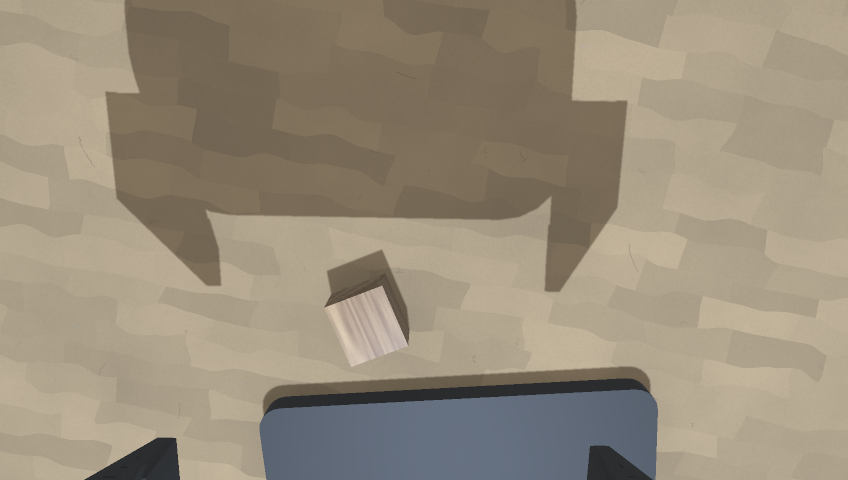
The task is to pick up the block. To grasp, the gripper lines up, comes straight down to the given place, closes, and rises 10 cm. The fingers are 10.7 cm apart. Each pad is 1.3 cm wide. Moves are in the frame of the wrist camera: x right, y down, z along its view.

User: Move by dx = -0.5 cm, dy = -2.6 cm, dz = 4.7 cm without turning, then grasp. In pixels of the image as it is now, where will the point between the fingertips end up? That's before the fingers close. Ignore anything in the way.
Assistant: (378, 333)

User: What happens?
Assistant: It's held firmly, and lifts cleanly.
